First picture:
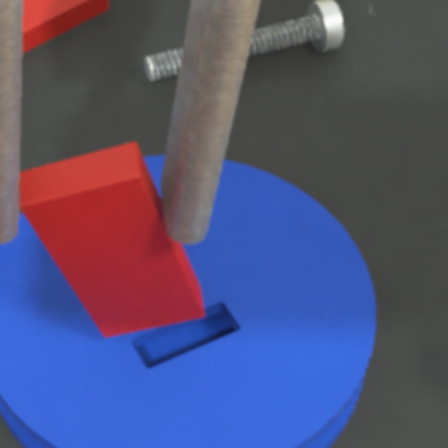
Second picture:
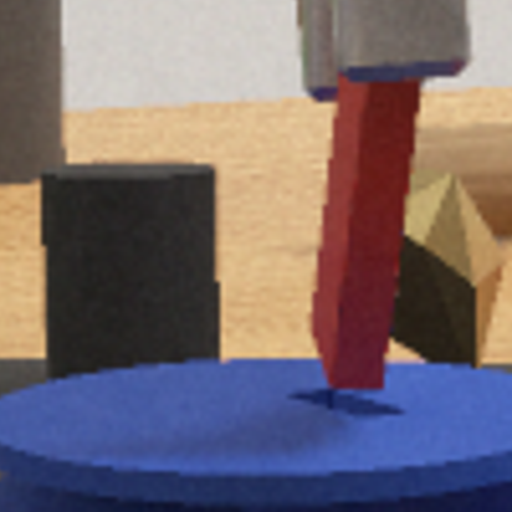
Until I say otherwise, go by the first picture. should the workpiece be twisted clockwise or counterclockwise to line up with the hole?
counterclockwise

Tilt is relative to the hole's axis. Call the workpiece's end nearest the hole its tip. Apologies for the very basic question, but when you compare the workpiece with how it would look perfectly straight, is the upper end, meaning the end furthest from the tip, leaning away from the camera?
No

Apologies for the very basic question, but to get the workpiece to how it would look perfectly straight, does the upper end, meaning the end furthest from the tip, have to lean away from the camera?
Yes

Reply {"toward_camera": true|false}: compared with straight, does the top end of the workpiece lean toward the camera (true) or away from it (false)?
{"toward_camera": true}

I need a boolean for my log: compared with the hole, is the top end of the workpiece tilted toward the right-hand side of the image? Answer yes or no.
no

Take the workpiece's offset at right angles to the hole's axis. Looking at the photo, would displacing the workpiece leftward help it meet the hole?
No

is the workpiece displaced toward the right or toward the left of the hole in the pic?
toward the left
